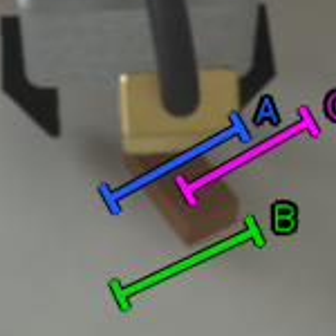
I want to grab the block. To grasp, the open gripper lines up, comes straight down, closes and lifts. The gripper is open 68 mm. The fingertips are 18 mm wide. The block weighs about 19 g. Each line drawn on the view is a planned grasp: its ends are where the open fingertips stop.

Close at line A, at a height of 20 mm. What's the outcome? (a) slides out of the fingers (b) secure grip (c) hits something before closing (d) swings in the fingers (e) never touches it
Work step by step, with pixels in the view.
Open fingertips: (109, 199) and (239, 127)
Way in: clear.
Between the pads: nothing. They close 4 mm short of it.
Answer: e
